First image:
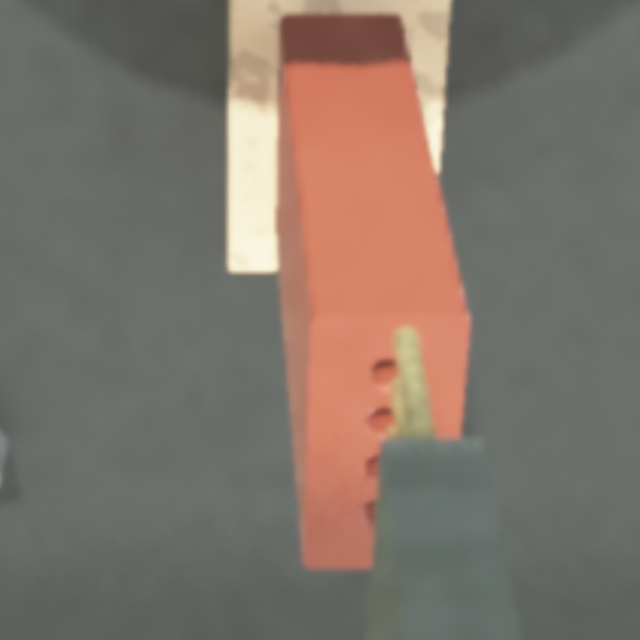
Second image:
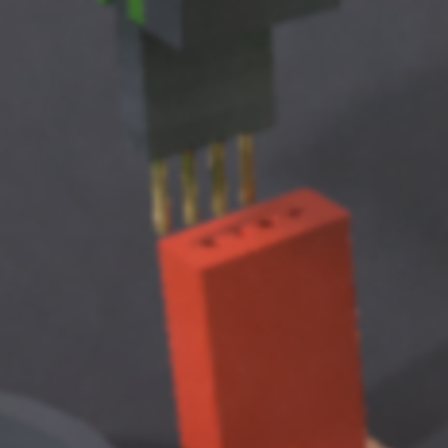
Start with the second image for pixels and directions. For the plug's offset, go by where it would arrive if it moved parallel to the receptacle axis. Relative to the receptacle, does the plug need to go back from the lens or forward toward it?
Back from the lens, 1.7 mm.
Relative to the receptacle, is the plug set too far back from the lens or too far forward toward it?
Too far forward toward the lens, 1.7 mm.
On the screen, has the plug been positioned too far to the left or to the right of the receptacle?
It has been positioned too far to the left.
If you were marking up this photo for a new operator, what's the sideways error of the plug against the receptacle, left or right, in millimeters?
Left, 3.6 mm
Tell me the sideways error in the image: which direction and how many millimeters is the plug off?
Left, 3.6 mm
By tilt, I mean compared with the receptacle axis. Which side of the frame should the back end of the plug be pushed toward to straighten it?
Left
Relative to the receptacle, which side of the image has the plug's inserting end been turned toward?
Left
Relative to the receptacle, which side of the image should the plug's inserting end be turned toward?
Right
